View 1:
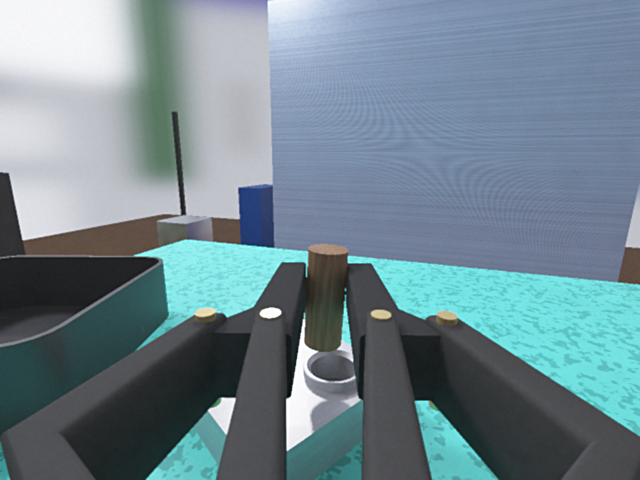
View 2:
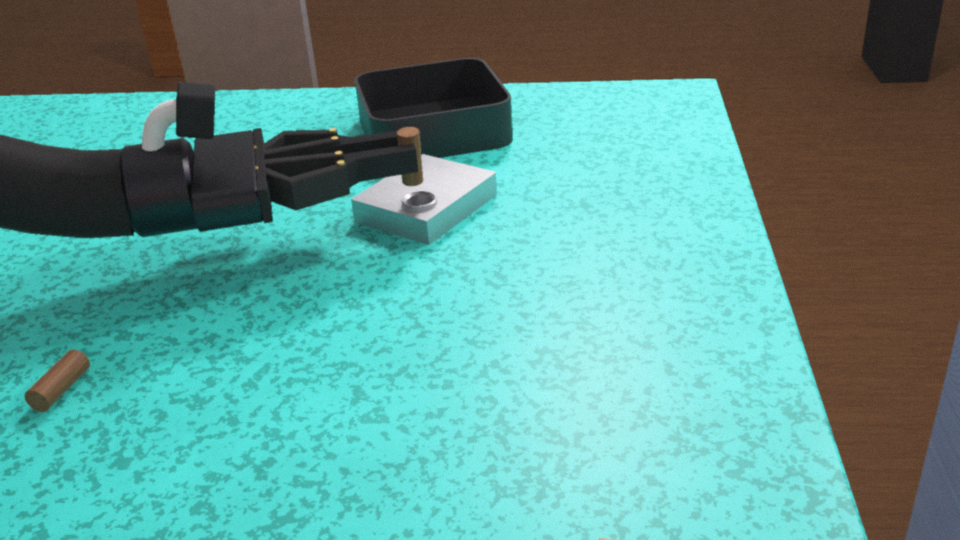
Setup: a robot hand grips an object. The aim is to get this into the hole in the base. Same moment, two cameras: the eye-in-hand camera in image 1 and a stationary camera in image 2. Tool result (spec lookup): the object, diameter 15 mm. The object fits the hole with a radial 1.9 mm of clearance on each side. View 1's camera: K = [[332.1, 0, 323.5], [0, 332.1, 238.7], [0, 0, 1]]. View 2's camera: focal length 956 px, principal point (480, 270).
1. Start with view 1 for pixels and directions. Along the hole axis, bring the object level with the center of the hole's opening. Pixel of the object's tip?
(322, 367)
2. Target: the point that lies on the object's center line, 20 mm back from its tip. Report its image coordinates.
(325, 294)
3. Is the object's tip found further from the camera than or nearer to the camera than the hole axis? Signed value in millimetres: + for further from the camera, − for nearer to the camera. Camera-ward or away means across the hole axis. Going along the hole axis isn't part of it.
-2.7
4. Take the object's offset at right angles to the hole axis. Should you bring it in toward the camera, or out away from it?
Out away from it
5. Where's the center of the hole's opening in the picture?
(333, 364)
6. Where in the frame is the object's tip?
(322, 341)
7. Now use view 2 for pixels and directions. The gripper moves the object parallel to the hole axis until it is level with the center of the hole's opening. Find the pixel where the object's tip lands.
(414, 196)
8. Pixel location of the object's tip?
(412, 181)
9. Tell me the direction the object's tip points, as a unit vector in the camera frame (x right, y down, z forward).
[0.04, 0.82, 0.56]
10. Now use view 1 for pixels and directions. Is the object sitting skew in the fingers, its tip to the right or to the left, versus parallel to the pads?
Left
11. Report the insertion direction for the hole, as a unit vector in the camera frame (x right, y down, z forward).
[-0.01, 0.97, 0.23]
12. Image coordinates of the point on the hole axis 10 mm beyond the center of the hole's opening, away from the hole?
(333, 342)
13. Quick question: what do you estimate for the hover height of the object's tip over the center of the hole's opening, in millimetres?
11.7 mm
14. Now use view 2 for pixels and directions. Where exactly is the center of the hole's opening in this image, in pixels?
(419, 198)
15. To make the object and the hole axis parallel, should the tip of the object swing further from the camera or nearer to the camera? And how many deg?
Nearer, 3 degrees
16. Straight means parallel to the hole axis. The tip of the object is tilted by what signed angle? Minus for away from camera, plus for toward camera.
-3°
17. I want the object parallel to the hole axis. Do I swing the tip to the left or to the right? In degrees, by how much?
Right, 1 degree
